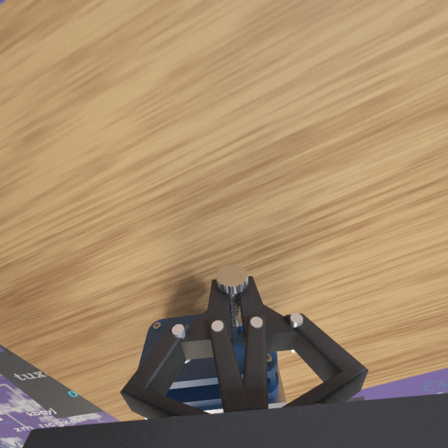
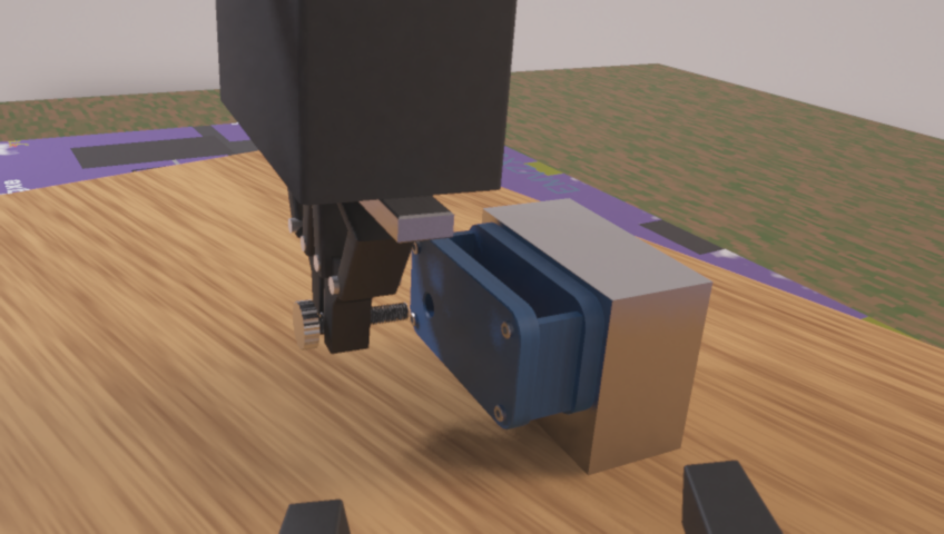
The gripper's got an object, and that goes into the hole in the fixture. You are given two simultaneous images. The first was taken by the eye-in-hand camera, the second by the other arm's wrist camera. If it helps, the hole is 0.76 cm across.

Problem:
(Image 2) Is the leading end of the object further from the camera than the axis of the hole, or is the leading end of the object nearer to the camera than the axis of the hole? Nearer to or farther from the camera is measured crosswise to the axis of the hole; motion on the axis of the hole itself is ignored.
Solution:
nearer

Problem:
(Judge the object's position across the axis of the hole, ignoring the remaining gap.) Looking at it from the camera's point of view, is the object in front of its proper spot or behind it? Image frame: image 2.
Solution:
front

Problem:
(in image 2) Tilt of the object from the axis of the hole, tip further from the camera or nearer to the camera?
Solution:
nearer

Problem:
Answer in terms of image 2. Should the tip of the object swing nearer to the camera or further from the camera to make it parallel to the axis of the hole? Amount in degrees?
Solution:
2° further

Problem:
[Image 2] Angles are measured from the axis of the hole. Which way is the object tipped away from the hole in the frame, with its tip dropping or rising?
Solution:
dropping

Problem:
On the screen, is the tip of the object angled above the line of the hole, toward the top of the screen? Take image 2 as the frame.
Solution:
No
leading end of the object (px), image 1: (236, 322)
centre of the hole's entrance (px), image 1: (244, 331)
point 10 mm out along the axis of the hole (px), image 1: (242, 318)
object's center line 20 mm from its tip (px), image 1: (234, 295)
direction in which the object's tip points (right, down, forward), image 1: [0.10, 0.86, 0.50]
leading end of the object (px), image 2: (405, 311)
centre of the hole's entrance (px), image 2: (428, 305)
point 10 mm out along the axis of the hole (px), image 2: (398, 310)
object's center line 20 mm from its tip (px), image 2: (342, 319)
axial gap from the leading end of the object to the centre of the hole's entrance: 8.9 mm
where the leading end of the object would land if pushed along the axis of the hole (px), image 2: (432, 306)
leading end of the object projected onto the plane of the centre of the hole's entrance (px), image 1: (238, 333)
